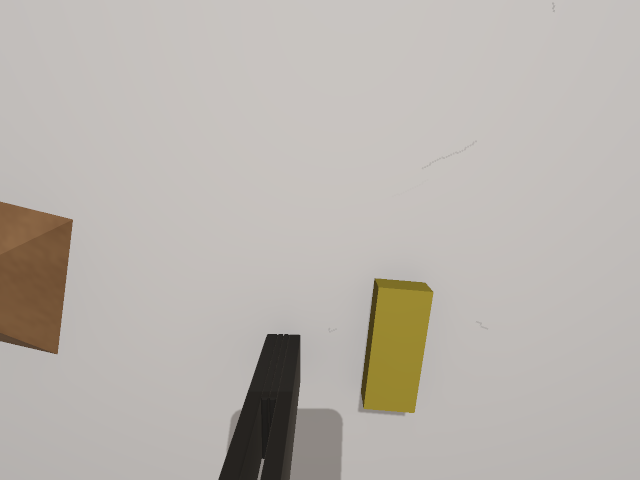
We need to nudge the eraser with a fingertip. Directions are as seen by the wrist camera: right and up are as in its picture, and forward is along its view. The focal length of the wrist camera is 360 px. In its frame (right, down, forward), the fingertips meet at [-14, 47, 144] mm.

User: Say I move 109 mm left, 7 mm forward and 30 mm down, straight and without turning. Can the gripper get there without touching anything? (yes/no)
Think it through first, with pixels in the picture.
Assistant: Path of the gripper's tip: [284, 357] to [26, 423]
Height above the table: 5 mm to 5 mm
Nothing is in the way.
Answer: yes

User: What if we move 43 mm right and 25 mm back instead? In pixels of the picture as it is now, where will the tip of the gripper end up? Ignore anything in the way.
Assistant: [407, 382]

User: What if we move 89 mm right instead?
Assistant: [505, 357]

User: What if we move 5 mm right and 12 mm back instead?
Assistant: [294, 367]
